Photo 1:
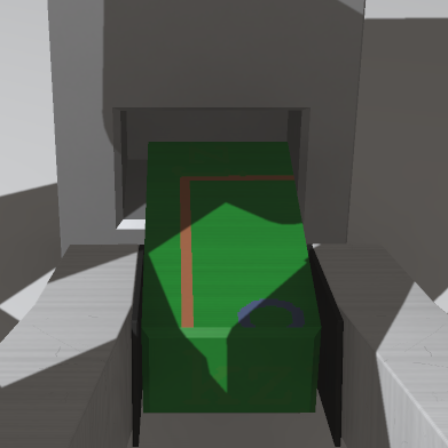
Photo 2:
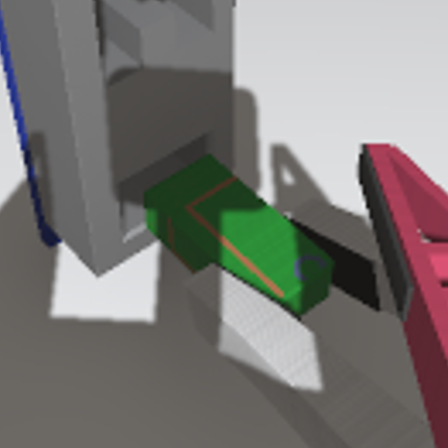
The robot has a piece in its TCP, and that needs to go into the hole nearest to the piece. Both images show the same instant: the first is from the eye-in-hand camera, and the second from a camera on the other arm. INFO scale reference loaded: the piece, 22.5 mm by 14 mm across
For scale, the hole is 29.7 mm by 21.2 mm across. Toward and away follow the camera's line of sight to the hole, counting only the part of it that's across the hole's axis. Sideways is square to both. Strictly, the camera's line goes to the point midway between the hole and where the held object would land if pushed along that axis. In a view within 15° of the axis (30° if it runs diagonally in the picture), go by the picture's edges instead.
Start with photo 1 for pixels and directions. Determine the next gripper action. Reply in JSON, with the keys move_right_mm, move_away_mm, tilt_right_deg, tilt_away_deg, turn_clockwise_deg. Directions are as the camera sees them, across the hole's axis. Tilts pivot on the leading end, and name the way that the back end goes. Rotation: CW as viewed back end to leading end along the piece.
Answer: {"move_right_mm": -1.0, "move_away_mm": 0.0, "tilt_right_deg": 0, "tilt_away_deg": 0, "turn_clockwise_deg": 0}
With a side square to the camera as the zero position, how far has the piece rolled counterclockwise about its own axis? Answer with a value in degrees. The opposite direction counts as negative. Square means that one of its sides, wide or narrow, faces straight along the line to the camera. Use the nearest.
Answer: -4
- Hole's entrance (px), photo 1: (210, 169)
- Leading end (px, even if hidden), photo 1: (217, 176)
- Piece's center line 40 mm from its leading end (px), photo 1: (227, 328)
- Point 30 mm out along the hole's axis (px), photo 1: (216, 275)
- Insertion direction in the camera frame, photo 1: [0.00, -0.46, 0.89]
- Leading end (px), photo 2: (175, 188)
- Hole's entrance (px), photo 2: (168, 186)
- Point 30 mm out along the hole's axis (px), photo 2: (239, 252)
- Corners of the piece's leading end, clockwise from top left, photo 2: (144, 191), (204, 155), (205, 185), (146, 221)
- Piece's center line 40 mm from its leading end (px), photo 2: (274, 279)
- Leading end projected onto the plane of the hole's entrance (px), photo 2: (171, 184)
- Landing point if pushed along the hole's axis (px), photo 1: (216, 169)
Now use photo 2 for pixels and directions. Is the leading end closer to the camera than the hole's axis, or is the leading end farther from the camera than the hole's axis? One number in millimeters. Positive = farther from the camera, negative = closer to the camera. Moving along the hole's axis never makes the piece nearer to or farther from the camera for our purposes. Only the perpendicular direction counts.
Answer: 0
